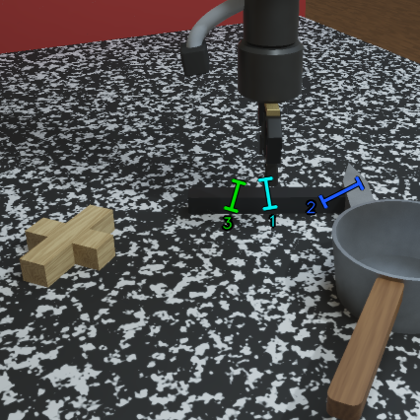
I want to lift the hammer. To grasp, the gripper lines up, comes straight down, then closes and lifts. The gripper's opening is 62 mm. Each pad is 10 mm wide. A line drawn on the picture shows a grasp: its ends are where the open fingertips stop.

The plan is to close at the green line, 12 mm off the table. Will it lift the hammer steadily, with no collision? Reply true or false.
false
